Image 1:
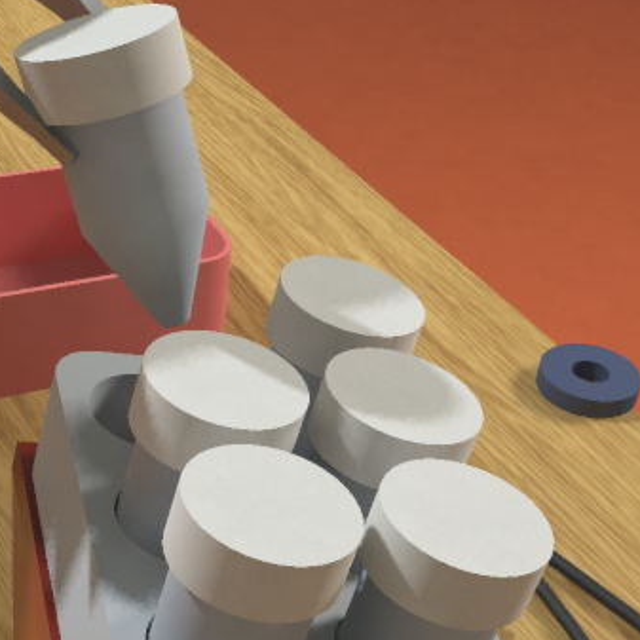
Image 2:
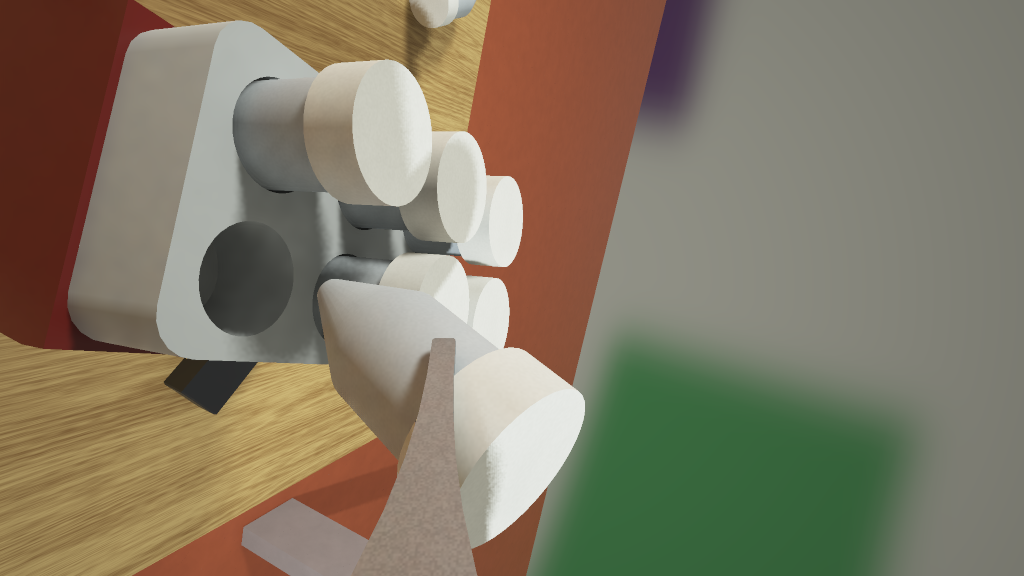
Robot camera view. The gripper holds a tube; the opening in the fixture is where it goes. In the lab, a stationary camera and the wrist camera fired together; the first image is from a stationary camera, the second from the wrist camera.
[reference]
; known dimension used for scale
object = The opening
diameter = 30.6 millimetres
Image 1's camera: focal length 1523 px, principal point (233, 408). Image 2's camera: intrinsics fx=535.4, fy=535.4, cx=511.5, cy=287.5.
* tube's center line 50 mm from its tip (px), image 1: (116, 110)
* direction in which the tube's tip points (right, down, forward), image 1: [0.23, 0.86, 0.46]
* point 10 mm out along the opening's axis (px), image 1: (161, 376)
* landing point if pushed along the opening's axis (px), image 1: (149, 412)

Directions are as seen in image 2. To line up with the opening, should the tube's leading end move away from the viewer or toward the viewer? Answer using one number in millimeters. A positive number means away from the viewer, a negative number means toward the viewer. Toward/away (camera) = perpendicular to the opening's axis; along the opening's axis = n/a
-0.4

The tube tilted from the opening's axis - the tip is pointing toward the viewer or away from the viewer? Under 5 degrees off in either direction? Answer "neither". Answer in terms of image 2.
away

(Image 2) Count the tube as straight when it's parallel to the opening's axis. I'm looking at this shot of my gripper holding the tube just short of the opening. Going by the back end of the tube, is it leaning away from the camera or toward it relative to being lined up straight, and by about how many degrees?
Toward the camera, 14°

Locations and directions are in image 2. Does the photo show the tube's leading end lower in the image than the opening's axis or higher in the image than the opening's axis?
lower

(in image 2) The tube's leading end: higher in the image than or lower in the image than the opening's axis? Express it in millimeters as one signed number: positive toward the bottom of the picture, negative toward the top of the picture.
0.9
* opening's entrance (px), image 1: (152, 411)
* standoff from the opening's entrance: 25.8 mm

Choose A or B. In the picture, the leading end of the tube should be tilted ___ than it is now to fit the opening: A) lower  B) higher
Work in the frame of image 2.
A

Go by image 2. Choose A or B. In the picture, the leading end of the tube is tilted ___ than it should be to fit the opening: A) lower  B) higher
B
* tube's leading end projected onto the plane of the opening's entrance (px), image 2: (251, 282)
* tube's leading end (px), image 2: (330, 291)
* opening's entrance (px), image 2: (250, 279)
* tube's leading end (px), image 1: (174, 320)
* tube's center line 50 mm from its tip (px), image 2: (460, 412)
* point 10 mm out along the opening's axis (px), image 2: (280, 282)
